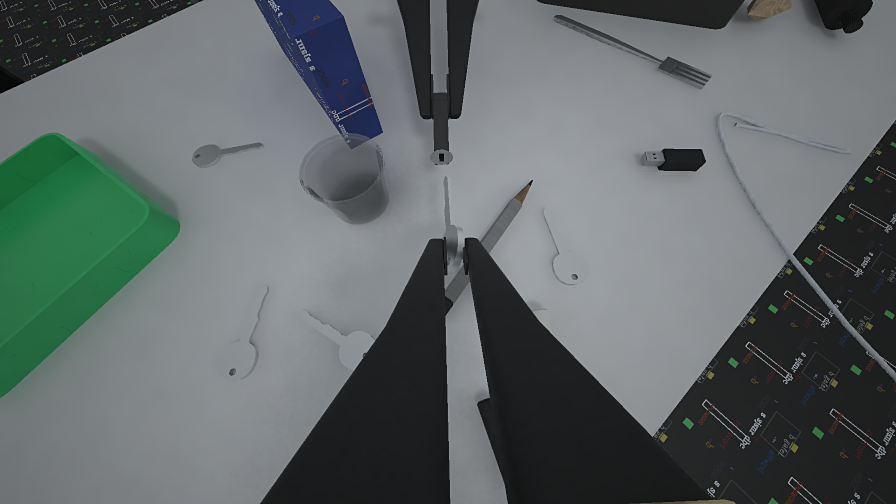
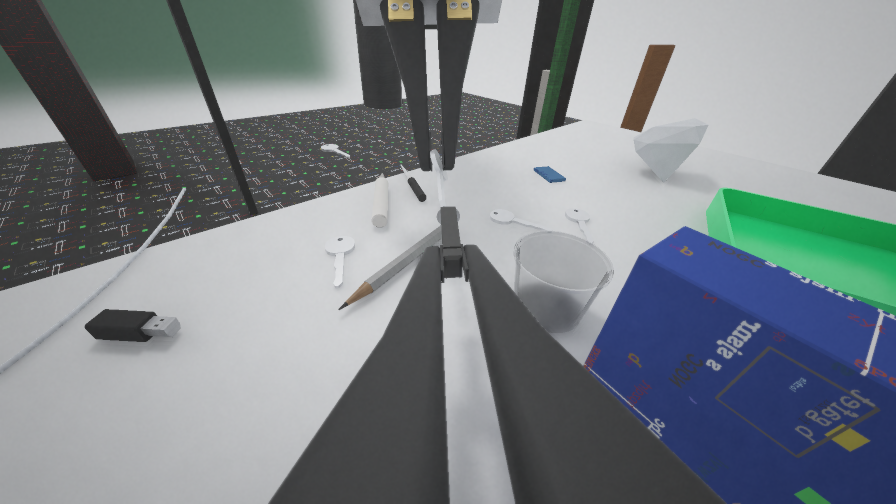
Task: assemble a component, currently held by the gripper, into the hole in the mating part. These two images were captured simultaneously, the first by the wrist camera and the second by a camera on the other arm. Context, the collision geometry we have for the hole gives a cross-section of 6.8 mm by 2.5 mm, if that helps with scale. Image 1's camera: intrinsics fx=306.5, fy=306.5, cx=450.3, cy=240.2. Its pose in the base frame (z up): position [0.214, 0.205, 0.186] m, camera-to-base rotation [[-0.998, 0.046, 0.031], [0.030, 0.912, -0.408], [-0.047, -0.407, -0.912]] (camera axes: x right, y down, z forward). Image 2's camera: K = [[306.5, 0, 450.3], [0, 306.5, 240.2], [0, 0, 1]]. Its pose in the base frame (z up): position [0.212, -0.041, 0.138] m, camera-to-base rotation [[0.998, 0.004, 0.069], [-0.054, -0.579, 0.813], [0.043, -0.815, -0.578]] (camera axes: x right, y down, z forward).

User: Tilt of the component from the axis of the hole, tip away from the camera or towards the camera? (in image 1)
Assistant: away
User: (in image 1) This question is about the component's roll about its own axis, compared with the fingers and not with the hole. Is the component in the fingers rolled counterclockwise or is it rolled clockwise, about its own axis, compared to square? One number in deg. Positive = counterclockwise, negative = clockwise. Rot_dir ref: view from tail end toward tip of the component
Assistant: -23
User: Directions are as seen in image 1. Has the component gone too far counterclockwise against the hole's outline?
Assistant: No
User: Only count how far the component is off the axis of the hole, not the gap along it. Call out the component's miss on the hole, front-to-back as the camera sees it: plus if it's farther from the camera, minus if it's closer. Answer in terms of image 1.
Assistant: +1.2 mm
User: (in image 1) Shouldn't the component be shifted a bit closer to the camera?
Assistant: Yes
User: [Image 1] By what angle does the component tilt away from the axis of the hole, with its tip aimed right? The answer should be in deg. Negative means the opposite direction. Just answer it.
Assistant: -1
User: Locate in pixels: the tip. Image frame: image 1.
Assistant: [446, 177]
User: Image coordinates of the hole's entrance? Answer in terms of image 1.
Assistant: [441, 157]
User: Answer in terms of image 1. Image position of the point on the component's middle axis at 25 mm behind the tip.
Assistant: [448, 215]
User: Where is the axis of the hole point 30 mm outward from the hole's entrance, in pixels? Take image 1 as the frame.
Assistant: [442, 206]
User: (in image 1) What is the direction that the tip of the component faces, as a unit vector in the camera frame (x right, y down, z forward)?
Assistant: [-0.05, -0.83, 0.55]
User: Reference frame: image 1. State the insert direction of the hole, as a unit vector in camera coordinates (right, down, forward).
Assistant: [-0.03, -0.91, 0.41]
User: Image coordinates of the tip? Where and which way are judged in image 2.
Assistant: [443, 207]
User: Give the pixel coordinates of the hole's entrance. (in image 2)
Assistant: [448, 216]
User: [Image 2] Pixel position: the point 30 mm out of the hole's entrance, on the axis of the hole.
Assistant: [446, 191]
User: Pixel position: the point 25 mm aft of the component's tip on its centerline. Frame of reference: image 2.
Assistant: [440, 182]
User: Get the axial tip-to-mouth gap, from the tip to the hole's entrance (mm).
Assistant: 12.0
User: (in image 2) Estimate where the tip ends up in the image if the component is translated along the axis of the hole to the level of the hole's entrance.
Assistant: [443, 218]
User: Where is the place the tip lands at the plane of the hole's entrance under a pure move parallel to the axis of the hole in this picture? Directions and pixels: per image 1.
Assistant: [445, 158]
